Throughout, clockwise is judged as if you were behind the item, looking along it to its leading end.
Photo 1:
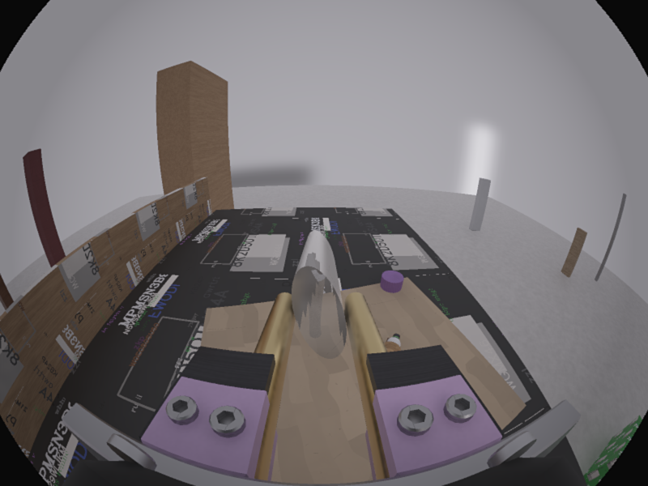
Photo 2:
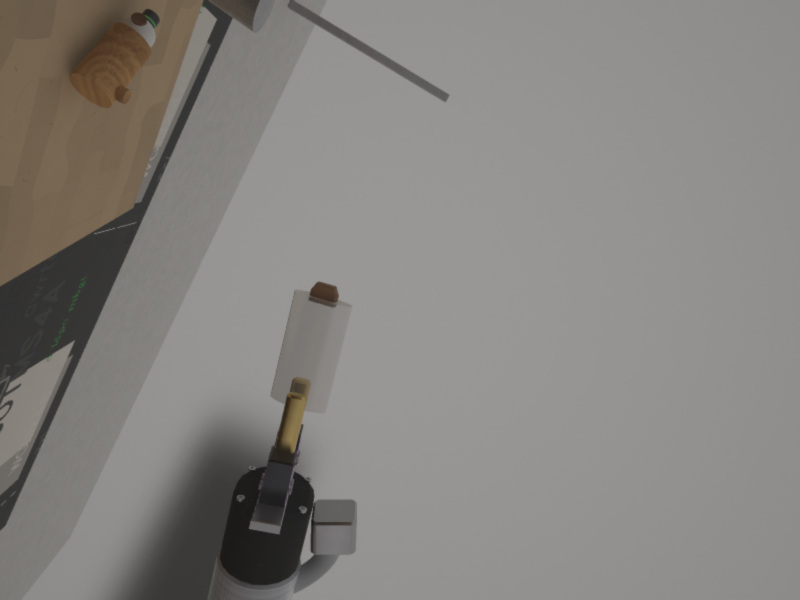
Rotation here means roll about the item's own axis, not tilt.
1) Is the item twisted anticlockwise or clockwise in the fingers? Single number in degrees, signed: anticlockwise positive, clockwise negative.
14
